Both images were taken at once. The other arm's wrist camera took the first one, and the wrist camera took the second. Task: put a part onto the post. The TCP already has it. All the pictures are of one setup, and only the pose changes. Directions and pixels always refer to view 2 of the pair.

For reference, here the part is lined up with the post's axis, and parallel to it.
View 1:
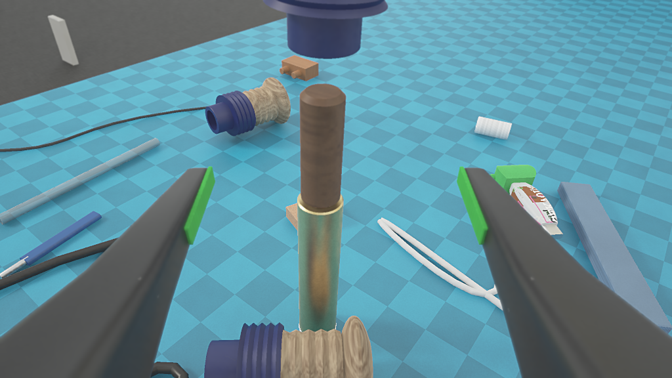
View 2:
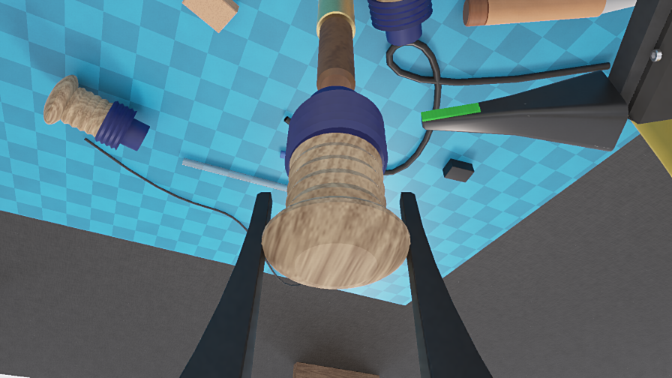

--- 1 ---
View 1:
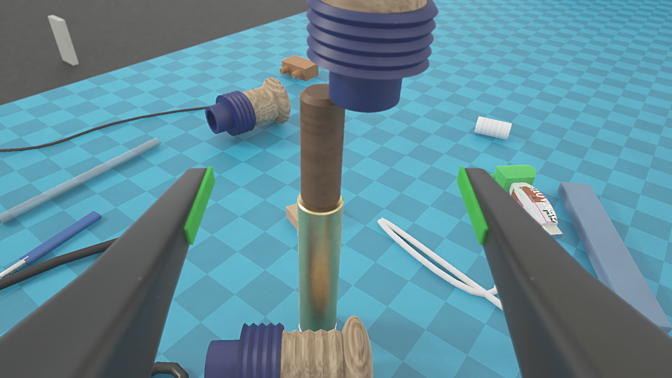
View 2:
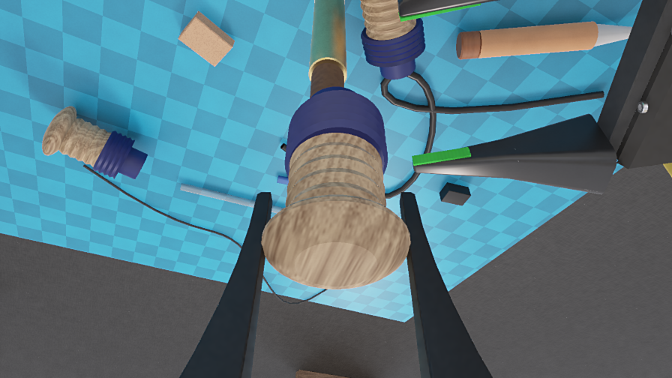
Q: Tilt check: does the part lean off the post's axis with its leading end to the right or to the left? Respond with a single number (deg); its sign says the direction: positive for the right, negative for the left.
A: 0

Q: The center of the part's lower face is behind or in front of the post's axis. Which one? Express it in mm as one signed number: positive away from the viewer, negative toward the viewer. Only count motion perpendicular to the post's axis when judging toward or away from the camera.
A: -15.2

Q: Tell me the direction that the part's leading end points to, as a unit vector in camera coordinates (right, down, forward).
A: [0.00, -0.74, 0.67]

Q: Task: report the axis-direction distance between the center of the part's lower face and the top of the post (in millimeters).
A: 1.8

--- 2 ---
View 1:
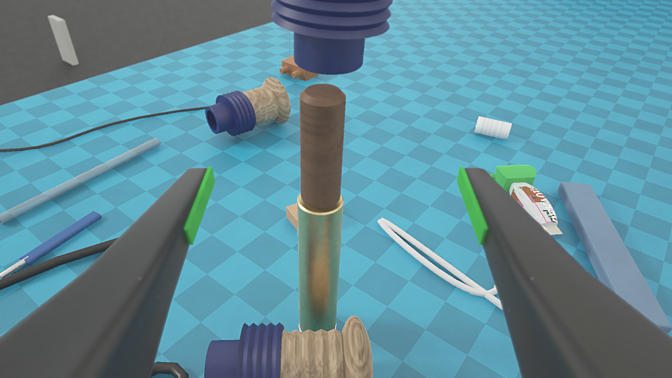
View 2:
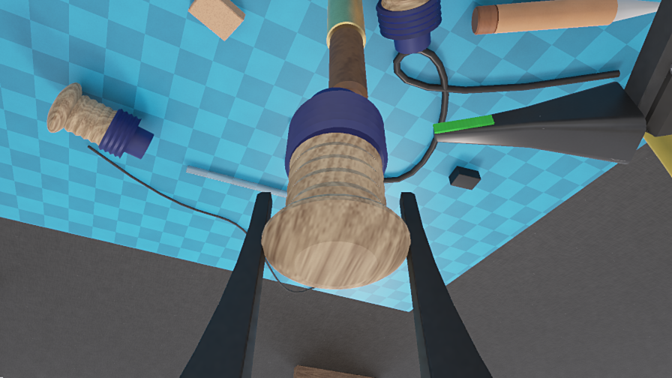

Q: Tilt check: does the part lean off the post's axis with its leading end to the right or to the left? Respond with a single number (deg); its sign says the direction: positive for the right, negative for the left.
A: 0

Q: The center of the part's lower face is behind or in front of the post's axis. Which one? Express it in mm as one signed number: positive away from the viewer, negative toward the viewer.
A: -0.7

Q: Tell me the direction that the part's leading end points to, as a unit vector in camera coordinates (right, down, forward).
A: [0.00, -0.73, 0.68]

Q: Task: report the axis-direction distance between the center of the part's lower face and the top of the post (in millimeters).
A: 9.0

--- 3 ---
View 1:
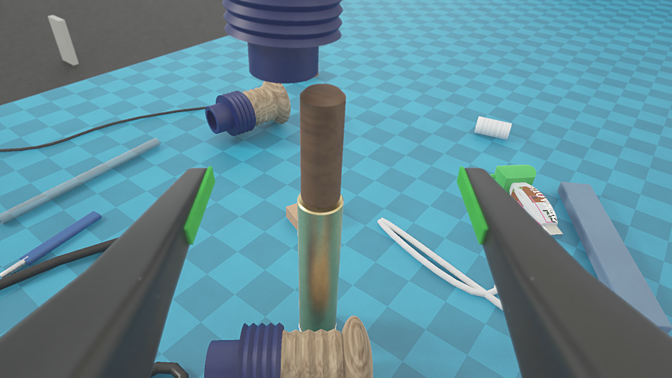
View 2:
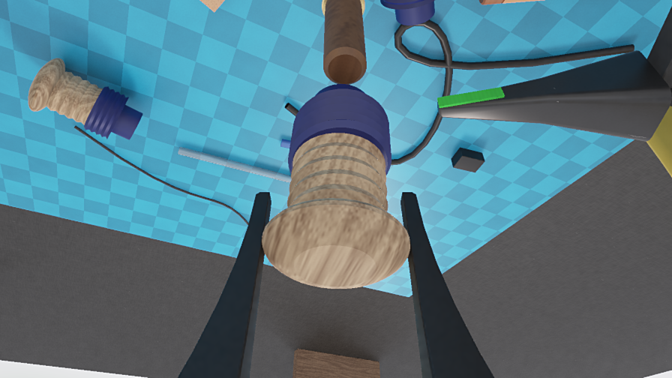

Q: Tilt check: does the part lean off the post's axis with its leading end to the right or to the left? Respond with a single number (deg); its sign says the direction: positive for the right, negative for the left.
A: 2

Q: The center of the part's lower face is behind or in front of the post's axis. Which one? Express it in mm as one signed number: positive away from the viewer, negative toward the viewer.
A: 14.5

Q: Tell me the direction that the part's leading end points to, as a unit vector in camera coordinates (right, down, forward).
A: [0.04, -0.76, 0.65]

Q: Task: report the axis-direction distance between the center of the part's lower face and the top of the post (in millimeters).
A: 5.2
